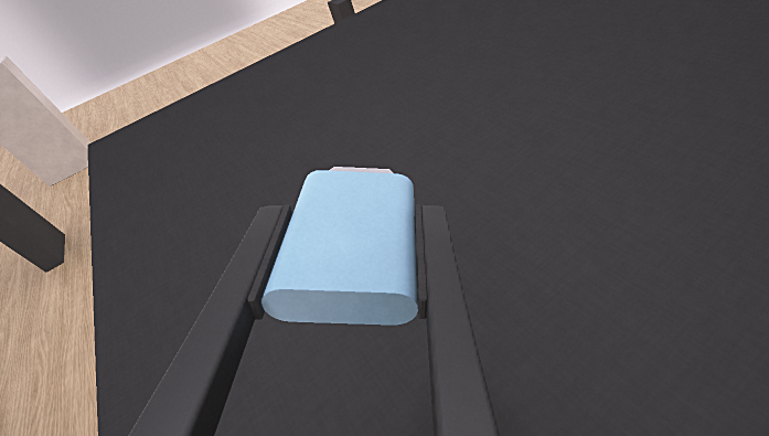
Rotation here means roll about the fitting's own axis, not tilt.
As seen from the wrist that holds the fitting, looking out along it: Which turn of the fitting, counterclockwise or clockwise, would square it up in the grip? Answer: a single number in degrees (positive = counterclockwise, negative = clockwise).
3

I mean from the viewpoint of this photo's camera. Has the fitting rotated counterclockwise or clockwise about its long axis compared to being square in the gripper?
Clockwise
